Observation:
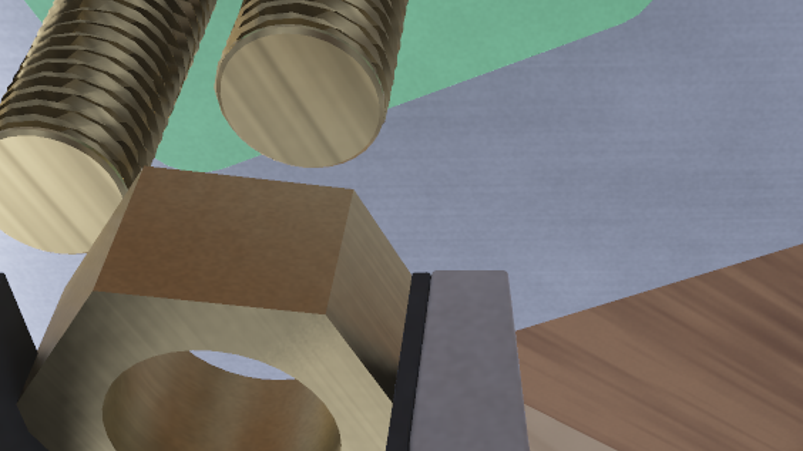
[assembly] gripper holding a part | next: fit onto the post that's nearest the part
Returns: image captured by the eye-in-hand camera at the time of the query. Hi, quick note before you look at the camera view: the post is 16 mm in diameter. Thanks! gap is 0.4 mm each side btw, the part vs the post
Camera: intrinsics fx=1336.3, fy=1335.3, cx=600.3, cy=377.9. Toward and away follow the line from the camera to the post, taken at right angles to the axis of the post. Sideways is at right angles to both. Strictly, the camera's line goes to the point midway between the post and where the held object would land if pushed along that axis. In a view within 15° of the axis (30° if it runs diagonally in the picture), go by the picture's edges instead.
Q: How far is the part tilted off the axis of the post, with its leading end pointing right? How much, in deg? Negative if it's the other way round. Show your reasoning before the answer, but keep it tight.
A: Leading end at (258, 305)
10 mm back along its center line: (233, 397)
If it were straight, that would be at (234, 397)
The difference has a component of 1.0 px left
At about 14.1 px/mm, that's 1.0 / 14.1 = 0.1 mm
Its tail end leans asin(0.1 / 10) = 1° that way, so its leading end points right
So: 1
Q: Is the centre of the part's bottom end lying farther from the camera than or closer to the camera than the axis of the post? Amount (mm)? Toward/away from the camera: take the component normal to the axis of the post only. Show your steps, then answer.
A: Leading end at (258, 305), post at (300, 103)
Gap along the axis ≈ 26.7 mm
Pushed straight on, it lands at (310, 111)
Its miss has a component of 4.9 px farther from the camera
Scale that way ≈ 8.85 px/mm
Offset = 4.9 / 8.85 = 0.6 mm
So: 0.6 mm farther
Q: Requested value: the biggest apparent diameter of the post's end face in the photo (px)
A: 163
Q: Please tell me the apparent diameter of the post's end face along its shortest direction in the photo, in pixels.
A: 128
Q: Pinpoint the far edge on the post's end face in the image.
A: (284, 162)
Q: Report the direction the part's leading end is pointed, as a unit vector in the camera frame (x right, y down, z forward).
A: [0.01, -0.71, 0.70]
